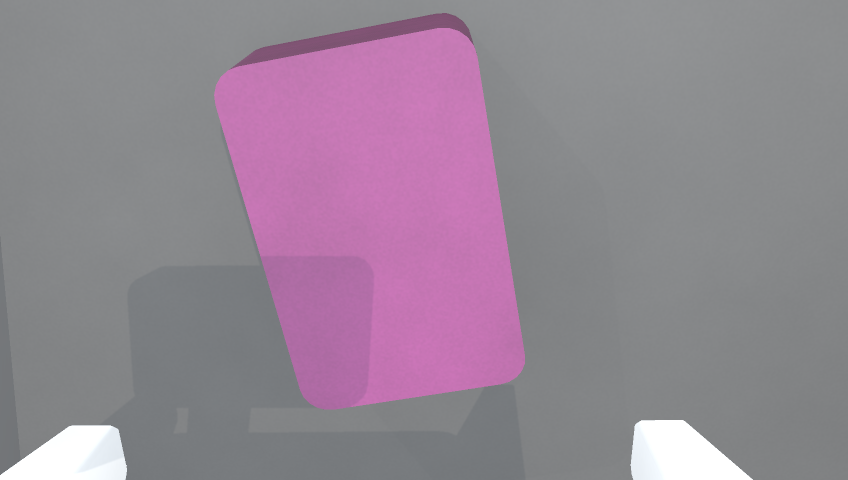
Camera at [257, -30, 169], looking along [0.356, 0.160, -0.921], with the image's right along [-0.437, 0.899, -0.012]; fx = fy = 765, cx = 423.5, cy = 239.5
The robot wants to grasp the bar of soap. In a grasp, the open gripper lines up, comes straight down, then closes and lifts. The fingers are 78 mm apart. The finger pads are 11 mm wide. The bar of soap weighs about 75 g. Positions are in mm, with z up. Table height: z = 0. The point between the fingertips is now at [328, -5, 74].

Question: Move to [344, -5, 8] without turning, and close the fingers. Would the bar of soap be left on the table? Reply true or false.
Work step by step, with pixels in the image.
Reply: Open fingertips: [209, 322] and [534, 318]
Their height above the table: 8 mm
Way in: clear.
The fingers overlap it by 15 mm from their tips.
Width at the pads: 51 mm
Once gripped, the pads press on it head-on.
Weight: about 75 g
Center of mass: [383, 218], 28 mm horizontally from the middle of where it's gripped
The pads can hold that.
Answer: false

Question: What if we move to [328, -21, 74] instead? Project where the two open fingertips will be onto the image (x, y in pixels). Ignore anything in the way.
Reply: [23, 414] and [544, 409]

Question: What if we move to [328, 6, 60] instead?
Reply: [218, 422] and [671, 418]

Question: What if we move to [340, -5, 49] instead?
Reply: [154, 410] and [566, 406]

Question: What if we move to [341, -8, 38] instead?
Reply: [158, 376] and [544, 372]
